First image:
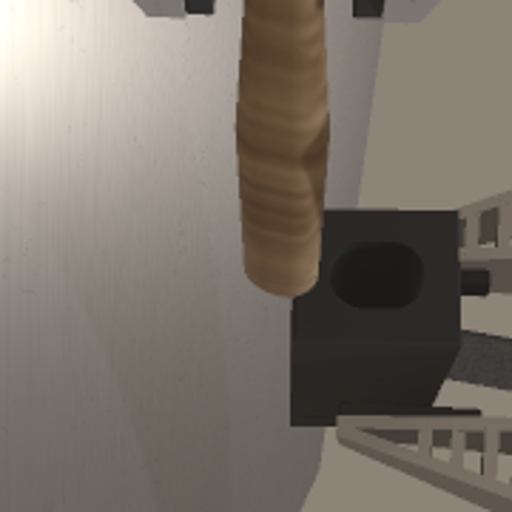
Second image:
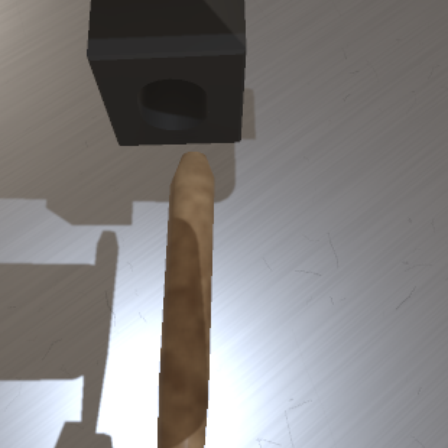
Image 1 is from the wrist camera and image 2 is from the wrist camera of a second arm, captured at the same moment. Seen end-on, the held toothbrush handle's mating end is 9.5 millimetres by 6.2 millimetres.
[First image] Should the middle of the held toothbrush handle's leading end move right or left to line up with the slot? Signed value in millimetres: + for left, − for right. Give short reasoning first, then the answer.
Leading end at (281, 282), slot at (377, 274)
Gap along the axis ≈ 1.7 mm
Pushed straight in, it lands at (281, 287)
Its miss has a component of 94.1 px left
Scale that way ≈ 7.61 px/mm
Offset = 94.1 / 7.61 = 12.4 mm
Answer: -12.4
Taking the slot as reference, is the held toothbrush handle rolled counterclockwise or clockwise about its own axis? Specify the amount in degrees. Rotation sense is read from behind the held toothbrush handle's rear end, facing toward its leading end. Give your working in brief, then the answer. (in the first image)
Across its leading end, its midline runs from (259, 277) to (302, 288)
Matched to the slot, that would run from (259, 282) to (302, 283)
So it's rolled about 15° clockwise
Answer: clockwise, 15°
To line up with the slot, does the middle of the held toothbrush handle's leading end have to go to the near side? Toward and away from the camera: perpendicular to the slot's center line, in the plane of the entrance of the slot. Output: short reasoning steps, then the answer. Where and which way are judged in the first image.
The first image: leading end at (281, 282), slot at (377, 274)
The second image: leading end at (192, 160), slot at (173, 106)
Let g be the gap along the axis, d the offset away from the first image's camera, and s the offset to the right in the first image
s ≈ -12.4 mm
In the first image it looks -3.5 mm out along the axis: 0.39 g + 0.91 d + 0.1 s = -3.5
In the second image it looks 8.1 mm out along the axis: 0.85 g - 0.01 d - 0.53 s = 8.1
Solving: g = 1.8 mm, d = -3.2 mm
Answer: no
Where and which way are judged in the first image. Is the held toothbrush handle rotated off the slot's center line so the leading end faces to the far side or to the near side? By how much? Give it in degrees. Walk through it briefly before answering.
Leading end at (281, 282)
50 mm back along its center line: (283, 35)
If it were straight, that would be at (281, 55)
The difference has a component of 20.4 px to the far side
At about 10.57 px/mm, that's 20.4 / 10.57 = 1.9 mm
Its rear end leans asin(1.9 / 50) = 2° that way, so its leading end points to the near side
Answer: near side, 2°
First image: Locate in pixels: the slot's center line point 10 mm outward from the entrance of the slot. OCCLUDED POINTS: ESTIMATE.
(384, 242)
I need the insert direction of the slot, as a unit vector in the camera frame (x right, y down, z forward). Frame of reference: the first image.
[-0.03, 0.19, 0.98]
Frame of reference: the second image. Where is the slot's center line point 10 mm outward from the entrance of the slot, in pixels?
(172, 173)
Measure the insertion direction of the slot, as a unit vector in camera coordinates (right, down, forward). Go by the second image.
[0.01, -0.94, 0.34]
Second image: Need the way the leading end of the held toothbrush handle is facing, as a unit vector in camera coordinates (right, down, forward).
[0.05, -0.94, 0.34]
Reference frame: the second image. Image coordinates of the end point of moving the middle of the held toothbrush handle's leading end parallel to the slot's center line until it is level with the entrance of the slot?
(192, 150)
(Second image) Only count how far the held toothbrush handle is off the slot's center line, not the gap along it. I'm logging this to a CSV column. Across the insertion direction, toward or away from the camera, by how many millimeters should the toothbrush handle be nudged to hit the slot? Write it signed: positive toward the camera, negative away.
12.5
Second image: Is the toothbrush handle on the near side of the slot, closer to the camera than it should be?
No
